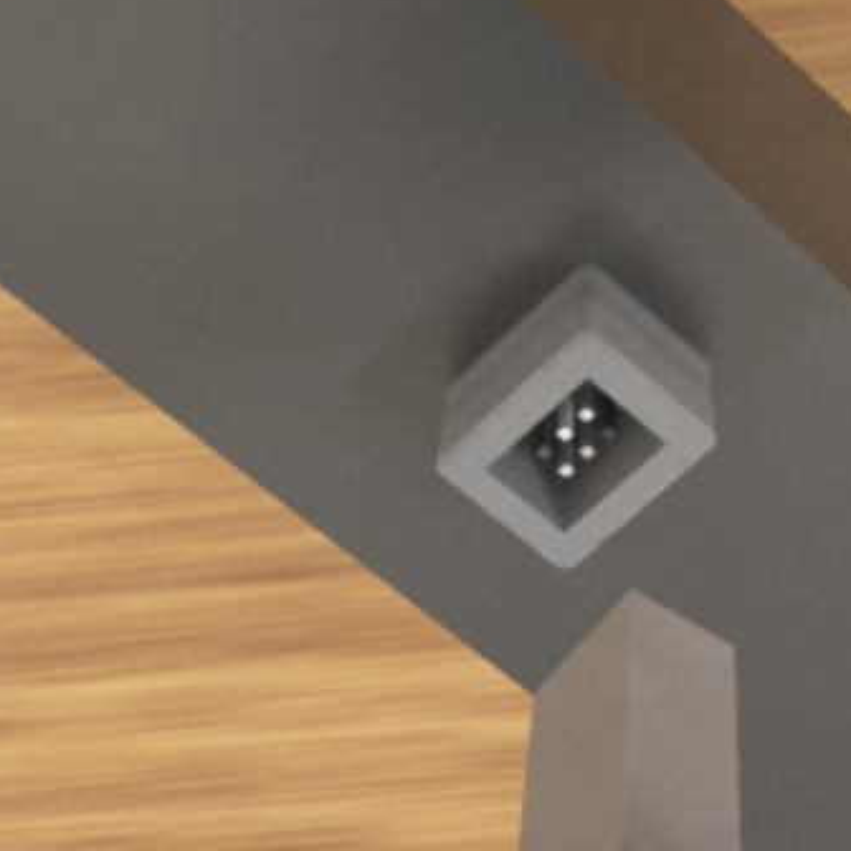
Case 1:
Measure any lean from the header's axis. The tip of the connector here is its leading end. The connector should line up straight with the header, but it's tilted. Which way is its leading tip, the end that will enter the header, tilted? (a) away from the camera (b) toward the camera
b
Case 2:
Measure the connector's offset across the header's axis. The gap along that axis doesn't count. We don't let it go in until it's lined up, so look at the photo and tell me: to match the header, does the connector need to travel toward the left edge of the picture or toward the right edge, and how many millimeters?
Toward the left edge, 3.4 mm
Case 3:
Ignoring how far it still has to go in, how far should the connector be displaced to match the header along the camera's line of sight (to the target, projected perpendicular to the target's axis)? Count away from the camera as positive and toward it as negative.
+2.4 mm
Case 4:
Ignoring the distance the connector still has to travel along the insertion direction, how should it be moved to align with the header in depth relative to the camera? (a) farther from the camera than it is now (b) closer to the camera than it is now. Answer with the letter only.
a
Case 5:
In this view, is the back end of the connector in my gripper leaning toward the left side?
Yes
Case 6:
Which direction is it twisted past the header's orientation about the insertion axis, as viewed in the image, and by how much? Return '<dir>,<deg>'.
counterclockwise,9
